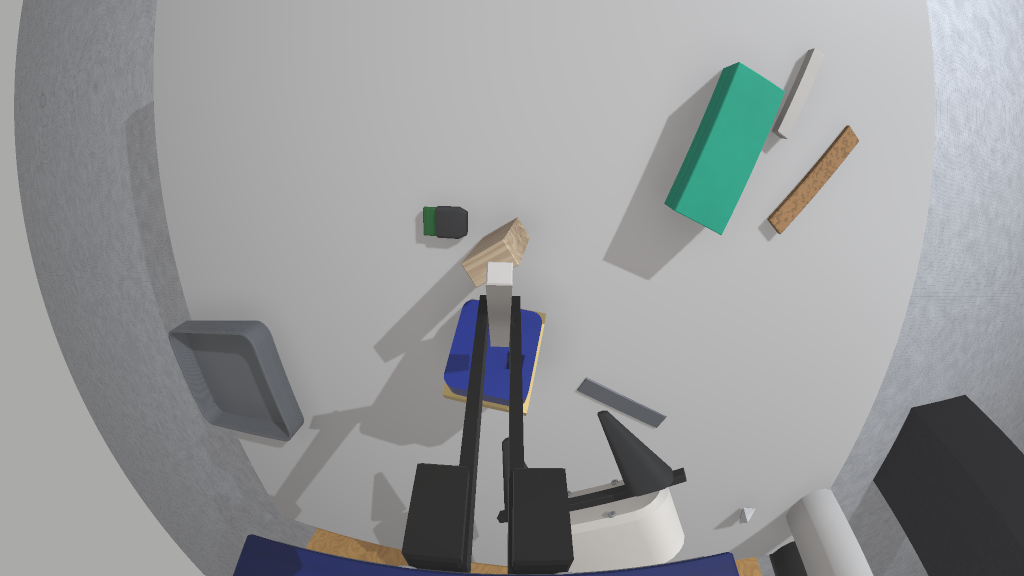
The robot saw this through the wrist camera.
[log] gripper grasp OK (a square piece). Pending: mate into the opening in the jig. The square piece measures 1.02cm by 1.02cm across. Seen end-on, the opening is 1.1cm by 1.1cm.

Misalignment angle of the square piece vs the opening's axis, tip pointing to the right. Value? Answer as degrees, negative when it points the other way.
0
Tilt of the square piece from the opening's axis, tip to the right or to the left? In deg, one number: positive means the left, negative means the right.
0
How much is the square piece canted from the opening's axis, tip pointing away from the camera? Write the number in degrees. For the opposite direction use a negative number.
0
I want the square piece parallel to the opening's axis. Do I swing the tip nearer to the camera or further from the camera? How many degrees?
0°
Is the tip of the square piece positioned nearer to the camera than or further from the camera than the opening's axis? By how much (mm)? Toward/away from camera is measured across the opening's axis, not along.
Further, 3.2 mm
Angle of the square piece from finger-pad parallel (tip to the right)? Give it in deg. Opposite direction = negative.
0
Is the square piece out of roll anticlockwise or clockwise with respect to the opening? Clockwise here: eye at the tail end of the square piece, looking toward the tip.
Anticlockwise
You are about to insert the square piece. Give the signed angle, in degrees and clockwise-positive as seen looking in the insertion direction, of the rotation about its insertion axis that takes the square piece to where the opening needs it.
+11°
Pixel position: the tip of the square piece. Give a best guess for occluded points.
(500, 338)
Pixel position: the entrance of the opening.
(514, 361)
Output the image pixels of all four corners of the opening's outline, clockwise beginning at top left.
(507, 352), (524, 355), (520, 371), (504, 367)
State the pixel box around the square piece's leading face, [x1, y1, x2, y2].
[491, 330, 508, 346]
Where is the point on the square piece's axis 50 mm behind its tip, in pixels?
(499, 303)
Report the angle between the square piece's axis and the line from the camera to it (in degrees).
19°
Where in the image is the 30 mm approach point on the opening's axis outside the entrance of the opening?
(515, 348)
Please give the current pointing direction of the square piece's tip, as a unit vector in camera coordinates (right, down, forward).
[-0.03, 0.44, 0.90]
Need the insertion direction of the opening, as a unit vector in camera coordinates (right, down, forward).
[-0.03, 0.44, 0.90]
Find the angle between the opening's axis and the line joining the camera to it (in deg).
15°
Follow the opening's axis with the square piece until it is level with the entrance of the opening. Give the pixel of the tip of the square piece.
(500, 356)
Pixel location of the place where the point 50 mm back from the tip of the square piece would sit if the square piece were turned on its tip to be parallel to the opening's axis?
(499, 303)
